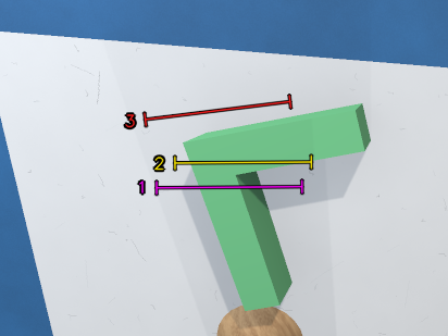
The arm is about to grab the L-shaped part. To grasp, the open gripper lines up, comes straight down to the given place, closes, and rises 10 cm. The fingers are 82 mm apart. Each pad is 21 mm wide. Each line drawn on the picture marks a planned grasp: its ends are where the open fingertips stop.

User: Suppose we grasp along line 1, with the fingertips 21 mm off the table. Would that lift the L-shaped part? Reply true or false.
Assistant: true
